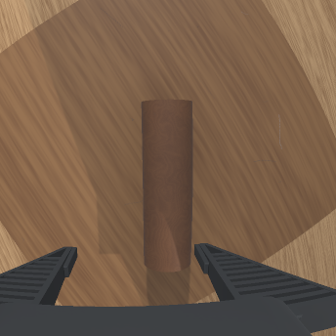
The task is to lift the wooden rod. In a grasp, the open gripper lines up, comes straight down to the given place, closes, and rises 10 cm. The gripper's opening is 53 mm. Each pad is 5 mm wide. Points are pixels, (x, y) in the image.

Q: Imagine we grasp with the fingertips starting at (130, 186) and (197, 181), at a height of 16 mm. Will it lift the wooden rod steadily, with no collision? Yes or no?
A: Yes
